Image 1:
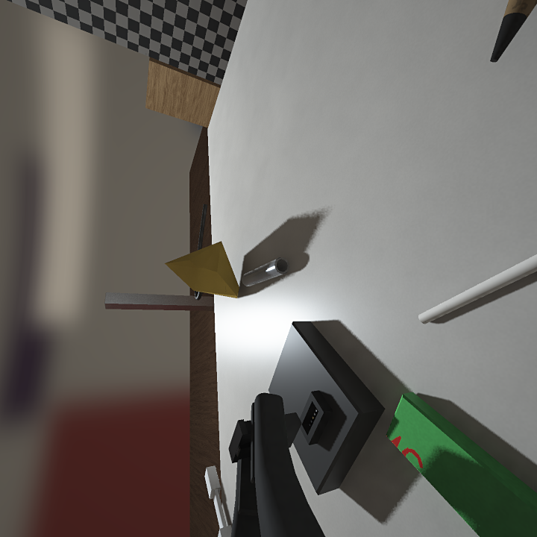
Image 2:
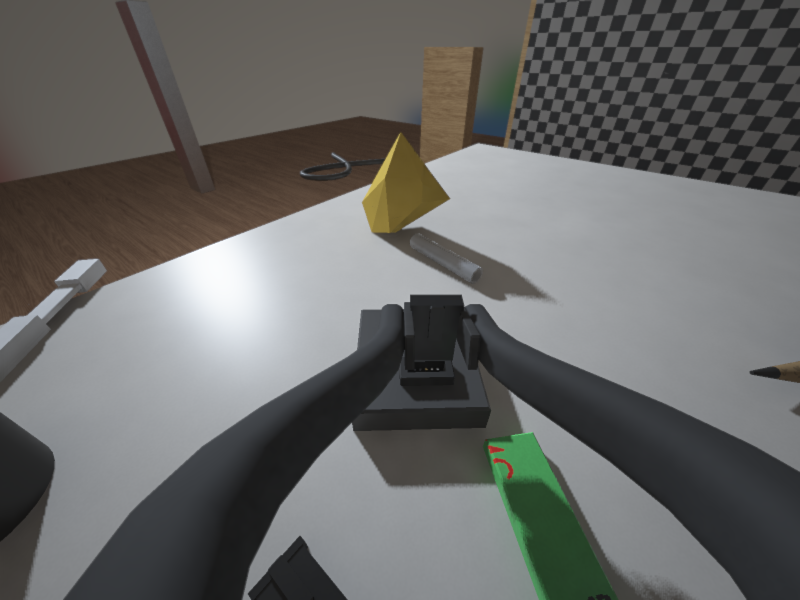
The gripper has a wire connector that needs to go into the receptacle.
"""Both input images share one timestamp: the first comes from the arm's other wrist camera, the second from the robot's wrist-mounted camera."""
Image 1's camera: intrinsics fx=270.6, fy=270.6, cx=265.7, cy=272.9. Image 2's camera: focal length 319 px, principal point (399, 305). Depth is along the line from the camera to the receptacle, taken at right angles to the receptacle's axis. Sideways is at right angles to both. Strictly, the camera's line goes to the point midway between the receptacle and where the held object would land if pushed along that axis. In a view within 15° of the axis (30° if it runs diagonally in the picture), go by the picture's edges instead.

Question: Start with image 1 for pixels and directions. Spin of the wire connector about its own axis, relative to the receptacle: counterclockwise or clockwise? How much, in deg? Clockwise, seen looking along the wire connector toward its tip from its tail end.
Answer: 2° clockwise
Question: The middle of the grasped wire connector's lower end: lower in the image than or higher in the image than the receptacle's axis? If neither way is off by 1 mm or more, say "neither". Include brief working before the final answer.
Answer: Tip at (293, 429), receptacle at (309, 418)
Gap along the axis ≈ 9.5 mm
Pushed straight in, it lands at (315, 425)
Its miss has a component of 8.0 px down in the image
Scale that way ≈ 2.99 px/mm
Offset = 8.0 / 2.99 = 2.7 mm
Answer: Lower
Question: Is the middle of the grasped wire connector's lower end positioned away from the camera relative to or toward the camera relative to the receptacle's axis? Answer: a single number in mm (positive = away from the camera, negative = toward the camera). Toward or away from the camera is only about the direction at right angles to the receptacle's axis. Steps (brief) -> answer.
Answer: Image 1: tip at (293, 429), receptacle at (309, 418)
Image 2: tip at (431, 355), receptacle at (426, 366)
Let g be the gap along the axis, d the offset away from image 1's camera, and s the offset downward in image 1
s ≈ 2.7 mm
In image 1 it looks 6.5 mm out along the axis: 0.84 g + 0.55 d - 0.01 s = 6.5
In image 2 it looks 1.3 mm across the axis (right is positive): -0.92 d - 0.4 s = 1.3
Solving: g = 9.5 mm, d = -2.6 mm
Answer: -2.6
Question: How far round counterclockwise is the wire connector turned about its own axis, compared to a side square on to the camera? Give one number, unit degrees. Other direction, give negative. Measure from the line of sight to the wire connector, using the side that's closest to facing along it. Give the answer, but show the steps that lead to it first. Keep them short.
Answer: Across its tip, its midline runs from (291, 424) to (296, 435)
Square to the camera, that would run from (292, 422) to (295, 436)
So it's rolled about 30° counterclockwise
Answer: 30
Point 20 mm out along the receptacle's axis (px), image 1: (263, 427)
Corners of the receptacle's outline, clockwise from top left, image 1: (312, 400), (318, 411), (307, 435), (301, 424)
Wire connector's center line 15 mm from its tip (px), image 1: (256, 437)
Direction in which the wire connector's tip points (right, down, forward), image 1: [0.90, 0.08, 0.44]
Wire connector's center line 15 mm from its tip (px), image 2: (434, 320)
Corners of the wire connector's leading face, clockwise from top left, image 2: (410, 350), (450, 350), (452, 361), (411, 361)
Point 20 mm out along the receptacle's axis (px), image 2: (430, 323)
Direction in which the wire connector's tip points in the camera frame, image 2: [0.00, 0.78, 0.63]
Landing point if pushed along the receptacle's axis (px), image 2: (429, 374)
